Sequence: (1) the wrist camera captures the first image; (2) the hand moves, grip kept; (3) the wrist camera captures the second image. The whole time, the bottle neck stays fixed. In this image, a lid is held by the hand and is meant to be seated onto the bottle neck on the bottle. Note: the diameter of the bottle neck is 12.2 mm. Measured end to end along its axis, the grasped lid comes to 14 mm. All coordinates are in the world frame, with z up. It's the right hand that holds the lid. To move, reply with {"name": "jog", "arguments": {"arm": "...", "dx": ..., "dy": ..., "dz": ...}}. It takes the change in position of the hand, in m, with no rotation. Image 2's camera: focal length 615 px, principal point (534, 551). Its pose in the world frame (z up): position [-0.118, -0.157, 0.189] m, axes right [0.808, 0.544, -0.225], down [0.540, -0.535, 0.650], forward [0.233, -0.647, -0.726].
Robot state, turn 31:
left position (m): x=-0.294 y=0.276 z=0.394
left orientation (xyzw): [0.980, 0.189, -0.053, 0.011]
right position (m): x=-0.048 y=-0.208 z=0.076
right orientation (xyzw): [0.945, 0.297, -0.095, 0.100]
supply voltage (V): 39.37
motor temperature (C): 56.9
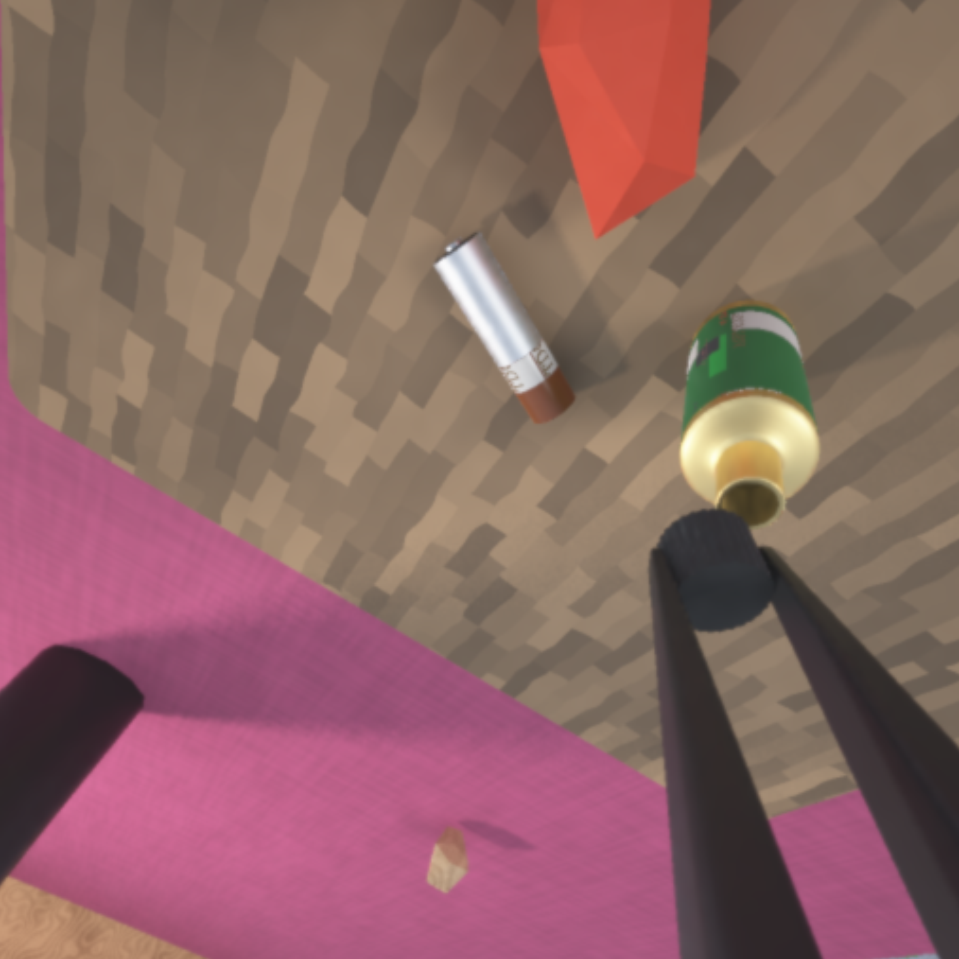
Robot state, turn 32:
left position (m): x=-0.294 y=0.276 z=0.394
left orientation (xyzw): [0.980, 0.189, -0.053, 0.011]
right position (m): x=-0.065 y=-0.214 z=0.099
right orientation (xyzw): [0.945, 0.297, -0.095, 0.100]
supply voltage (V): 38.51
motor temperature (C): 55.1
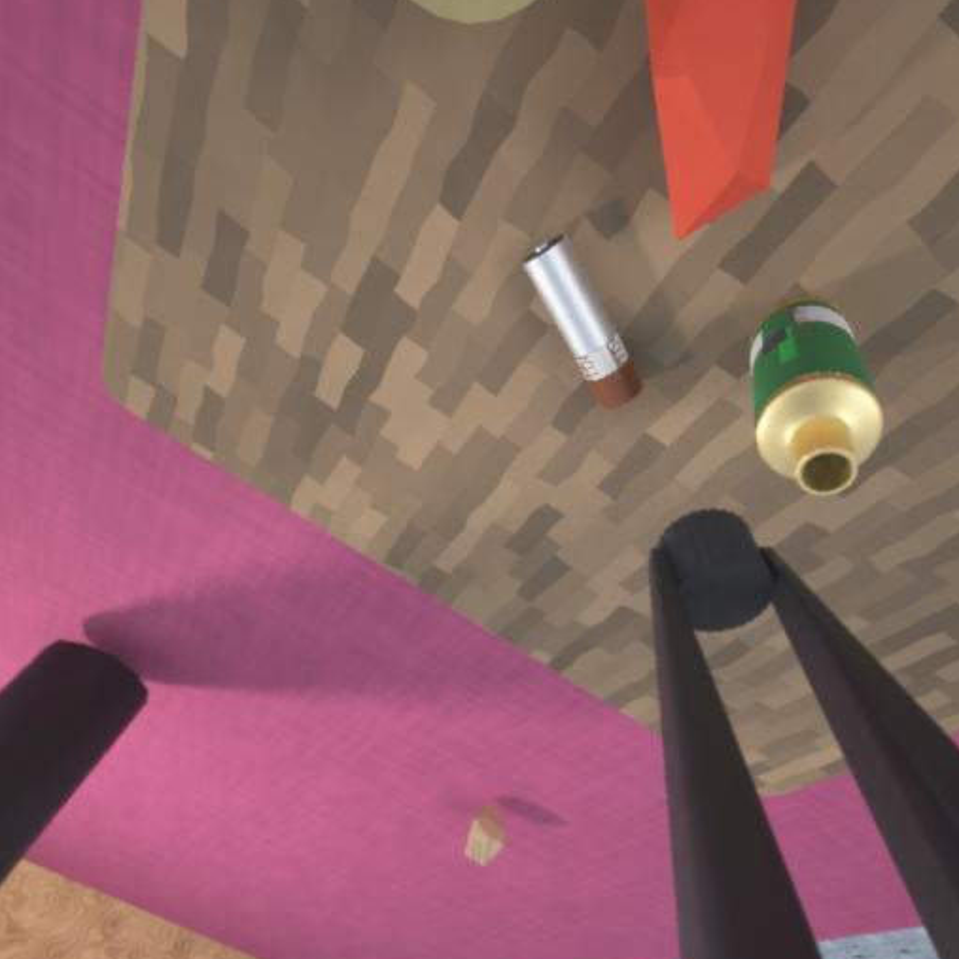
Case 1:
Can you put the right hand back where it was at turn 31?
{"name": "jog", "arguments": {"arm": "right", "dx": 0.017, "dy": 0.006, "dz": -0.023}}
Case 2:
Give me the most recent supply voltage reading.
38.51 V
